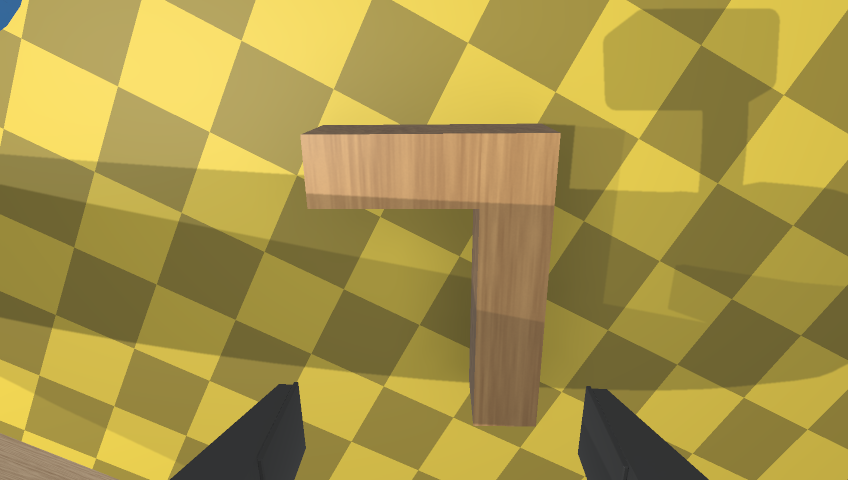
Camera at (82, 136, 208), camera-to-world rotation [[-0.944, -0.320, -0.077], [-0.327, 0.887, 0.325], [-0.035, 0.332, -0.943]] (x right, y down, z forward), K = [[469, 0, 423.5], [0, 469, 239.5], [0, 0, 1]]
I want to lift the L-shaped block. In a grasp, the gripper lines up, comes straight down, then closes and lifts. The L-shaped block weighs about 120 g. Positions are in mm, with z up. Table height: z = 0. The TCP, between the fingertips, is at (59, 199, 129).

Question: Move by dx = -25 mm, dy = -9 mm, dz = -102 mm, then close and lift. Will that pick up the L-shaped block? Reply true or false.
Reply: true

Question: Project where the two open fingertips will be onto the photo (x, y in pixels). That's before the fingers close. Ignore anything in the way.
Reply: (435, 248) and (577, 249)

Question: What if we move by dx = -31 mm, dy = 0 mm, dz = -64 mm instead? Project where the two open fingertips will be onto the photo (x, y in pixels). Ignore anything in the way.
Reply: (441, 313) and (611, 315)
